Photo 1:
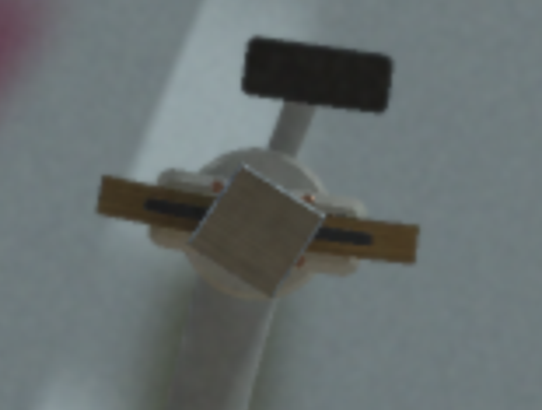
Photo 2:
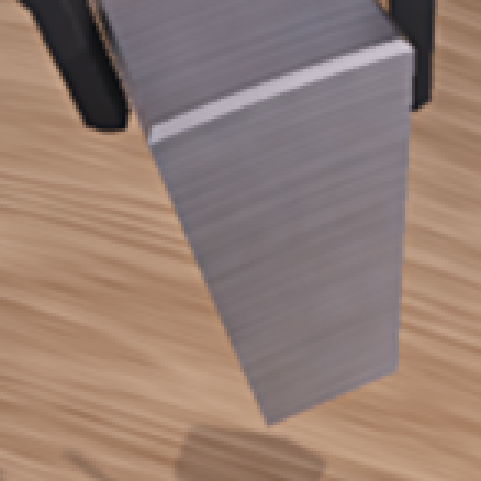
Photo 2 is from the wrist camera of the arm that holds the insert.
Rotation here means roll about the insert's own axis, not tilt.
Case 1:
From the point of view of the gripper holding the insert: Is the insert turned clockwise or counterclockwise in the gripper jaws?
Counterclockwise

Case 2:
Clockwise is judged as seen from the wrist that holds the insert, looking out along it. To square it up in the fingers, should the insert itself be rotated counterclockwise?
No

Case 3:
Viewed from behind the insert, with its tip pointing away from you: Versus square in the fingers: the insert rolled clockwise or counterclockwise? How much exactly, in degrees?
Counterclockwise, 24°

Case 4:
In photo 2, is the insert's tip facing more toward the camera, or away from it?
Away
